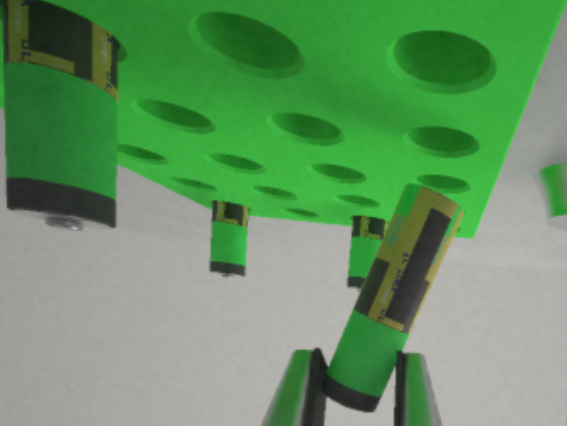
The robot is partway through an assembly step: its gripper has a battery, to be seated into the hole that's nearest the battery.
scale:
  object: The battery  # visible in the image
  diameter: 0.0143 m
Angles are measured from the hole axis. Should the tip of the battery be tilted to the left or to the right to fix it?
The tip should be tilted to the left.
